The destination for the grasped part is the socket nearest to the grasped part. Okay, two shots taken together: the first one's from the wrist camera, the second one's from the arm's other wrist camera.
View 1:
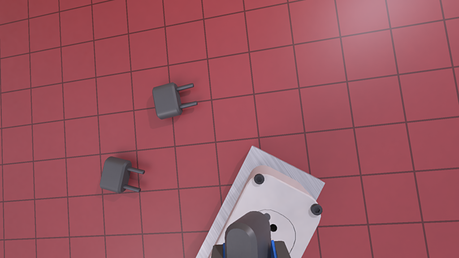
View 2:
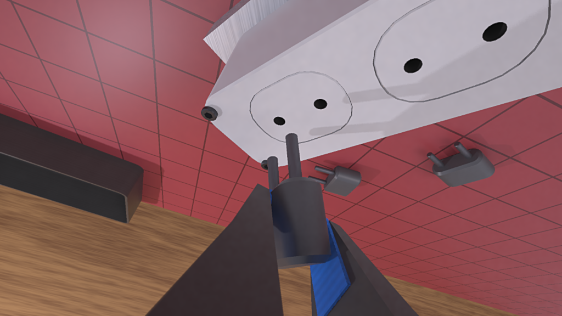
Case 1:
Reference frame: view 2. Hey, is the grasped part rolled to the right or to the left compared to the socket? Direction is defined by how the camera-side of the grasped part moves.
Left
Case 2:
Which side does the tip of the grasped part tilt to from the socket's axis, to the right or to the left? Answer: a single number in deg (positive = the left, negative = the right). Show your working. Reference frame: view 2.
Tip at [281, 147]
30 mm back along its center line: [287, 226]
If it were straight, that would be at [264, 219]
The difference has a component of 23.9 px to the right
At about 3.05 px/mm, that's 23.9 / 3.05 = 7.8 mm
Its tail end leans asin(7.8 / 30) = 15° that way, so its tip points to the left
Answer: +15
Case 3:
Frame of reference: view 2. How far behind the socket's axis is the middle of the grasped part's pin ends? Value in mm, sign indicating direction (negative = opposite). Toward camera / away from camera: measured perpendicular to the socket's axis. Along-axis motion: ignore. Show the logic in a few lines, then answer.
View 2: tip at [281, 147], socket at [298, 113]
View 1: tip at [268, 233], socket at [266, 241]
Let g be the gap along the axis, d the offset away from view 2's camera, and s the offset to the right in view 2
s ≈ -3.9 mm
In view 2 it looks 14.1 mm out along the axis: 0.69 g + 0.73 d + 0.02 s = 14.1
In view 1 it looks -3.9 mm out along the axis: 0.42 g - 0.87 d + 0.27 s = -3.9
Solving: g = 11.3 mm, d = 8.7 mm
Answer: +8.7
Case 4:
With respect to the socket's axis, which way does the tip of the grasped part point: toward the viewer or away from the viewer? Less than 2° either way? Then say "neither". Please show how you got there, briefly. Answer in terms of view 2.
If it were straight, the grasped part would be seen about 52° from end-on
It's seen about 62° from end-on
Its tail end leans 62 - 52 = 10° away from the viewer, so its tip points toward the viewer
Answer: Toward
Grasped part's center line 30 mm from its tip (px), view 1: [250, 255]
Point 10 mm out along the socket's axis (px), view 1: [267, 249]
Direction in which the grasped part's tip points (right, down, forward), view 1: [0.44, 0.12, 0.89]
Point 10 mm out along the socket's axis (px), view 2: [295, 132]
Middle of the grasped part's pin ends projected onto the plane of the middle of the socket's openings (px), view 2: [285, 126]
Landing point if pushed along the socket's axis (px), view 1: [267, 225]
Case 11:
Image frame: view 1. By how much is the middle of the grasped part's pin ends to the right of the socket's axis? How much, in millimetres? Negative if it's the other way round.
+1.2
